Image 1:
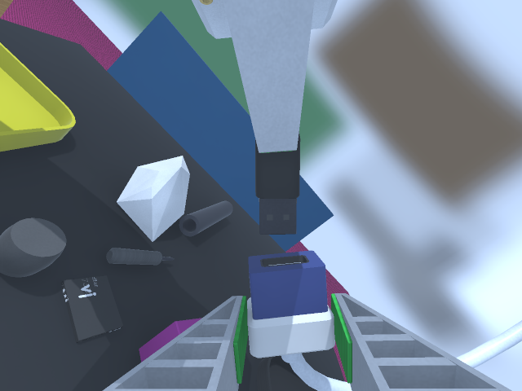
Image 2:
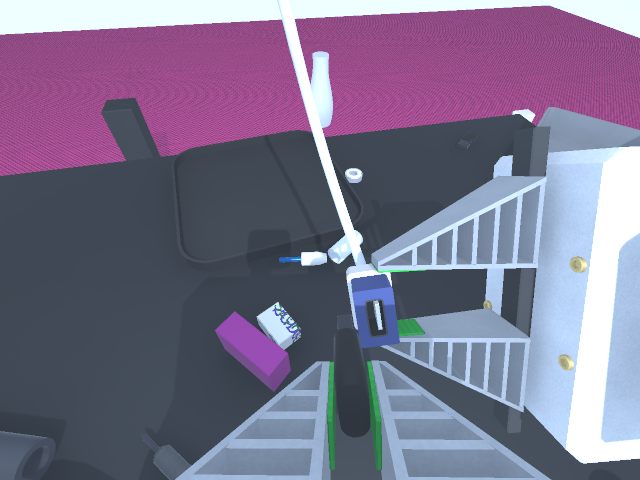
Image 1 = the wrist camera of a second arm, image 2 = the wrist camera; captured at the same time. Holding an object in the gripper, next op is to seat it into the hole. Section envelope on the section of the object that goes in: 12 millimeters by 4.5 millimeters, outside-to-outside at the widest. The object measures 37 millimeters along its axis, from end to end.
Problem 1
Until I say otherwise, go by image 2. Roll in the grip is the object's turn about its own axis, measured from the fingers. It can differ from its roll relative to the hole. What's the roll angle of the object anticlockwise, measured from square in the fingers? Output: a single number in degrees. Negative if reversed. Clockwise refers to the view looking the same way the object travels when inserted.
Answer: 4

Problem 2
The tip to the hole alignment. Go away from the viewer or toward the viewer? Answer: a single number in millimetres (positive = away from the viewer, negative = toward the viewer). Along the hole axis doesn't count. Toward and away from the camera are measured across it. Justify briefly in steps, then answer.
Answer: Image 2: tip at (346, 331), hole at (376, 318)
Image 1: tip at (277, 232), hole at (284, 260)
Let g be the gap along the axis, d the offset away from image 2's camera, and s the offset to the right in image 2
s ≈ -10.5 mm
In image 2 it looks 2.1 mm out along the axis: 0.47 g + 0.88 d + 0.09 s = 2.1
In image 1 it looks 9.1 mm out along the axis: 0.93 g - 0.04 d - 0.36 s = 9.1
Solving: g = 5.7 mm, d = 0.4 mm
Final answer: -0.4

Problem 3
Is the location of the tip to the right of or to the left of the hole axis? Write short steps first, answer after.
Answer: Tip at (346, 331), hole at (376, 318)
Gap along the axis ≈ 5.8 mm
Pushed straight in, it lands at (345, 323)
Its miss has a component of 31.2 px to the left
Scale that way ≈ 2.95 px/mm
Offset = 31.2 / 2.95 = 10.6 mm
Final answer: left

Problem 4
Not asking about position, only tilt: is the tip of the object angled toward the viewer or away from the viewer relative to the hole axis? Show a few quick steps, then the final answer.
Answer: Tip at (346, 331)
30 mm back along its center line: (351, 390)
If it were straight, that would be at (349, 399)
The difference has a component of 7.8 px toward the viewer
At about 3.81 px/mm, that's 7.8 / 3.81 = 2.0 mm
Its rear end leans asin(2.0 / 30) = 4° that way, so its tip points away from the viewer
Final answer: away
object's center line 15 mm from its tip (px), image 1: (277, 187)
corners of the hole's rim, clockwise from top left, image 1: (261, 259), (303, 255), (307, 262), (263, 266)
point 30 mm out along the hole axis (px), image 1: (277, 158)
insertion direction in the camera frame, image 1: [0.07, 0.99, 0.09]
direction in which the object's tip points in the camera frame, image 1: [0.00, 0.99, 0.12]
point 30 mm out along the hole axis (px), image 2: (391, 376)
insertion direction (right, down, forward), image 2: [0.05, -0.21, 0.98]
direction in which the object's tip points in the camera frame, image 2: [0.04, -0.14, 0.99]
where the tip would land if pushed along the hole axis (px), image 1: (278, 249)
